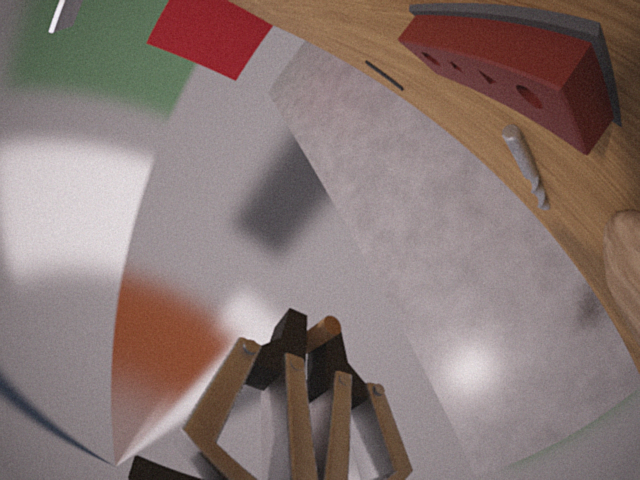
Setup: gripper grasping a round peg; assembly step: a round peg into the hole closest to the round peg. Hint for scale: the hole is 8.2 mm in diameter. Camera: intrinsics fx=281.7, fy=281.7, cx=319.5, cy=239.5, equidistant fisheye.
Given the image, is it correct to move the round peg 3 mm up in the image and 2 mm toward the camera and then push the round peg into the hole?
Not yet. Tilt the round peg's back end 5 deg down in the image and 3 deg toward the camera, pivoting on its tip. Then make that move, and guide it straight in.
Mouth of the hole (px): [529, 96]
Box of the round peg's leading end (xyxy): [323, 315, 341, 334]
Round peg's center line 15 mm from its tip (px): [309, 341]
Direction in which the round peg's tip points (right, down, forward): [0.56, -0.61, -0.56]
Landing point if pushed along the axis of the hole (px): [536, 105]
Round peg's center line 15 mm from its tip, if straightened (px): [310, 344]
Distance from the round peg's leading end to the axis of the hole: 3 mm
